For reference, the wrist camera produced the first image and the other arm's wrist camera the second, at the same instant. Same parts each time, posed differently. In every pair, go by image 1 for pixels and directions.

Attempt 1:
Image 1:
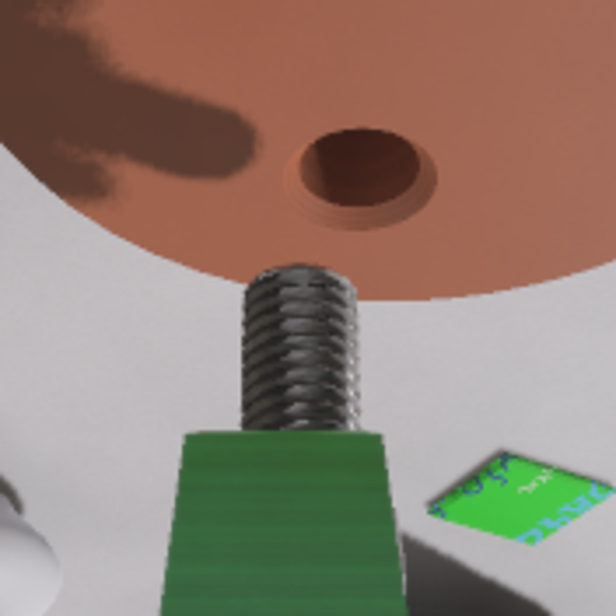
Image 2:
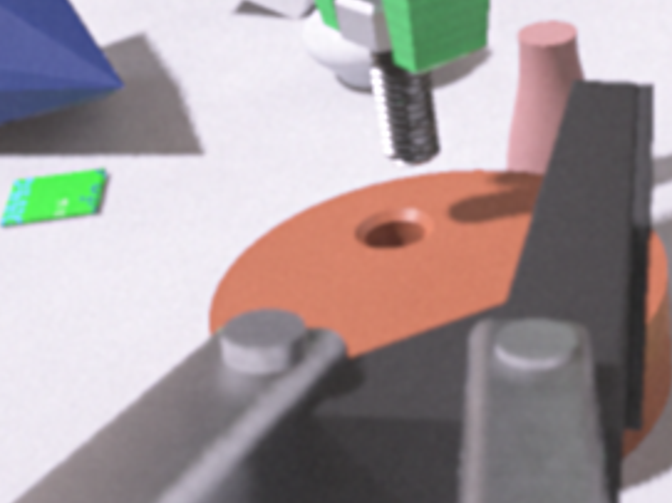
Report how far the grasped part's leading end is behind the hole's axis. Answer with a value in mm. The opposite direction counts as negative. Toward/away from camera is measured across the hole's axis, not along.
-1.2
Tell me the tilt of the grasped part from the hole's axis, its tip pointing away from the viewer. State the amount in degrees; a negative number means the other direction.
0
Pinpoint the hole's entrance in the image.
(359, 181)

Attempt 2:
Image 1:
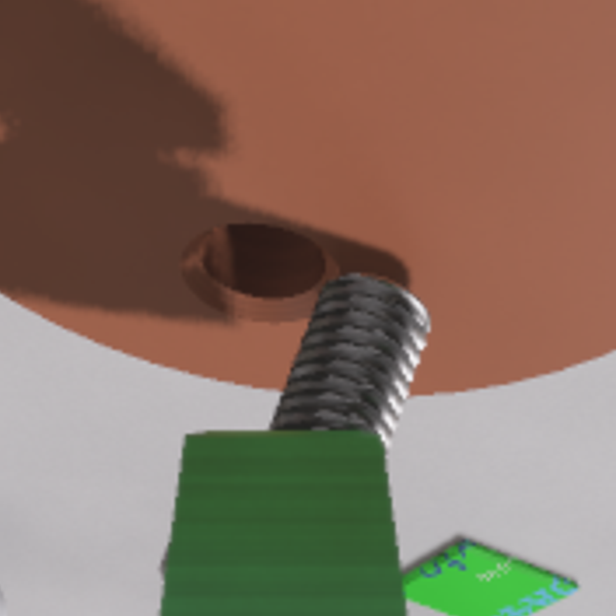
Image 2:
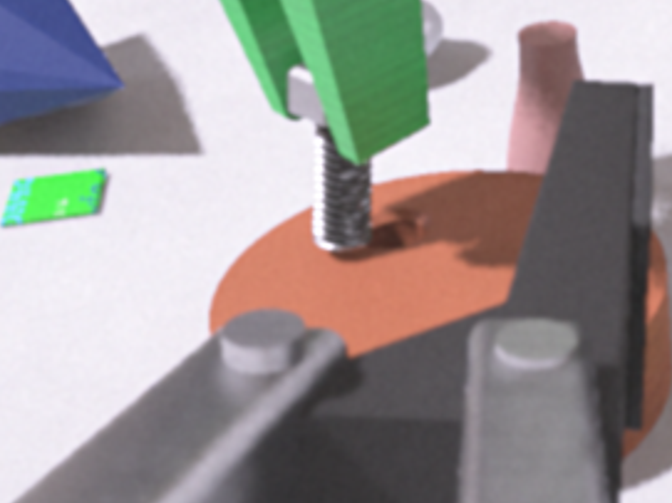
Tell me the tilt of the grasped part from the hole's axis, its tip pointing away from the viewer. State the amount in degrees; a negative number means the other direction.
-2
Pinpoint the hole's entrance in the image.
(260, 275)

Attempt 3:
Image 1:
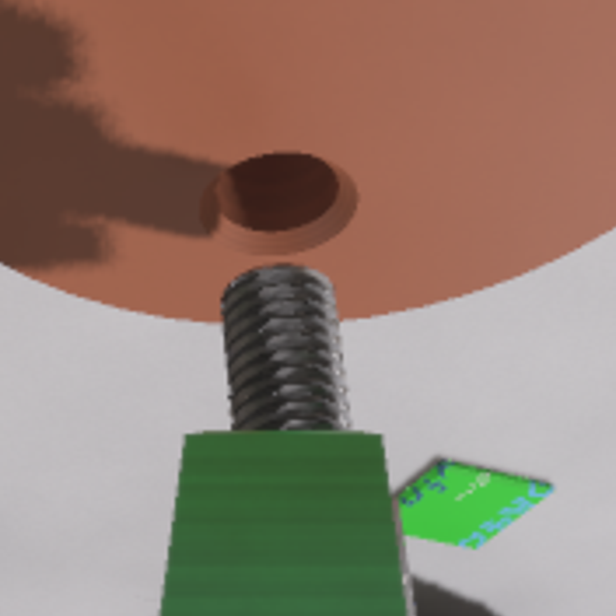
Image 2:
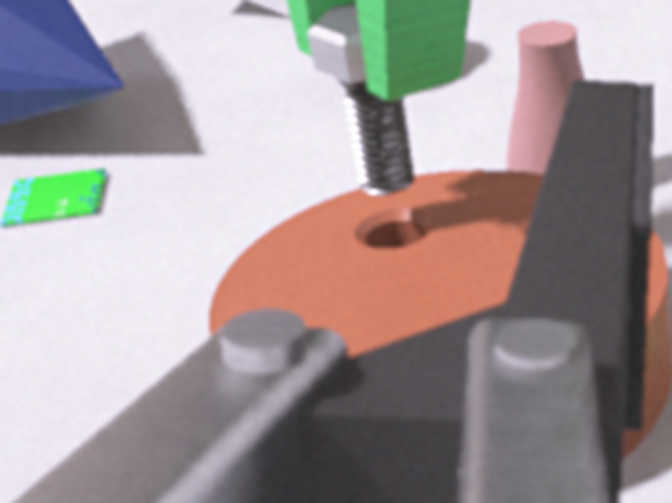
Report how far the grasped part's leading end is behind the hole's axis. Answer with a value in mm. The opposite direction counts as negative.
1.3
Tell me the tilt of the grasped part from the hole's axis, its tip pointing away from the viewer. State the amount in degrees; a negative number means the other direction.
0
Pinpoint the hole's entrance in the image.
(278, 206)

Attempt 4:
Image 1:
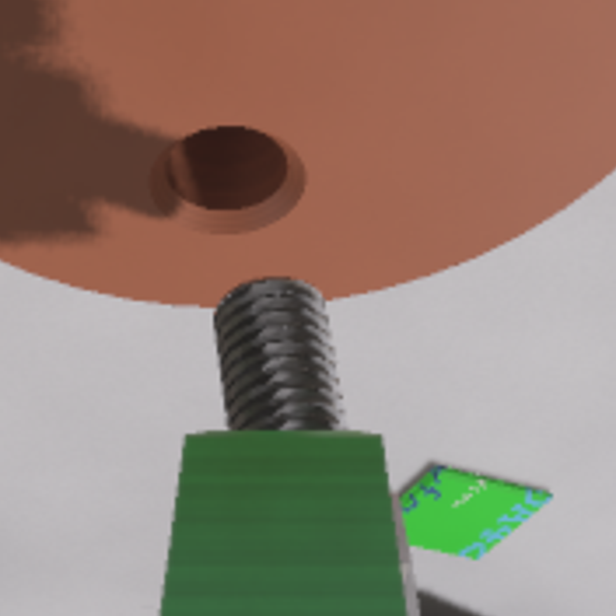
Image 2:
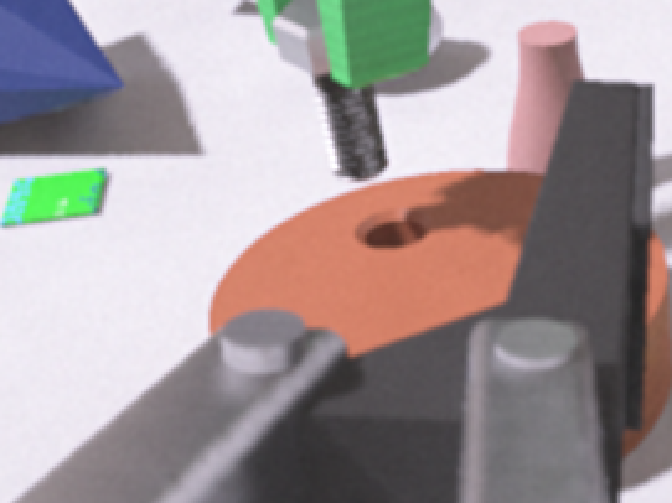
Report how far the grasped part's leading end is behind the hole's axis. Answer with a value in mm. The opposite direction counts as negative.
3.1
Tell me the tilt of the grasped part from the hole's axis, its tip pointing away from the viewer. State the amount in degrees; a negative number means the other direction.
2
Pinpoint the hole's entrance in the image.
(227, 182)

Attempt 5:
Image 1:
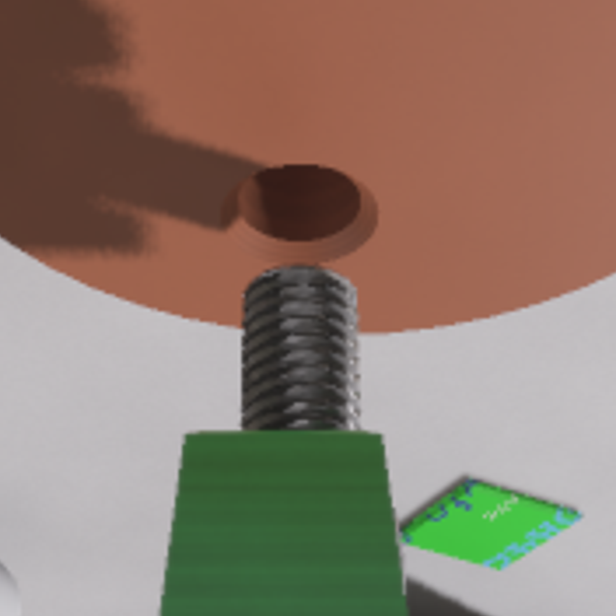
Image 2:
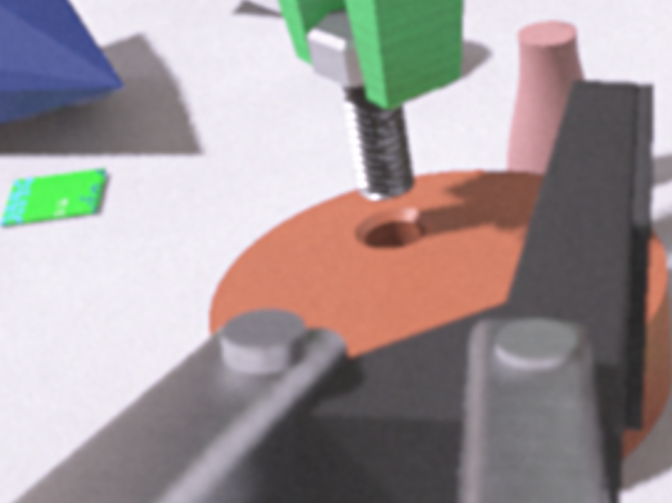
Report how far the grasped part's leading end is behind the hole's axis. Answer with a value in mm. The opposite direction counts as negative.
0.0
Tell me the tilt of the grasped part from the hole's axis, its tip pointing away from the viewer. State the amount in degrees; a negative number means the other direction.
0
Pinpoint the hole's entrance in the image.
(299, 216)

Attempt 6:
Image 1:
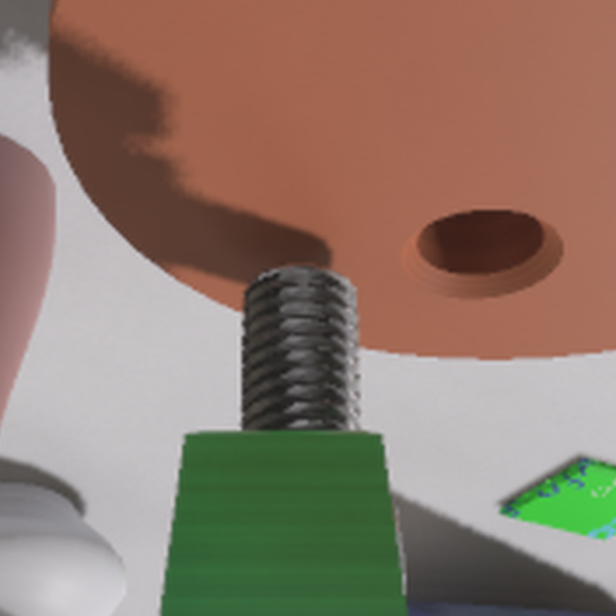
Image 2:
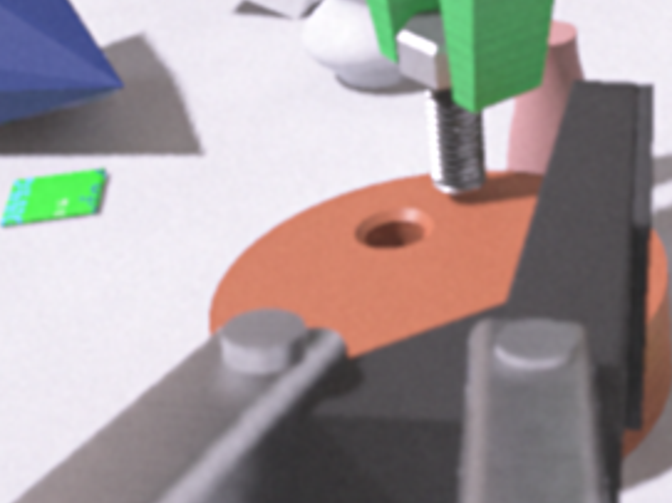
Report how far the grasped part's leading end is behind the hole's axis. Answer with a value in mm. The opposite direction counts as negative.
0.0
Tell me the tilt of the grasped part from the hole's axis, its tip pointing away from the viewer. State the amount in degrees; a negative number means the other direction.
5
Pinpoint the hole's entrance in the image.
(481, 256)
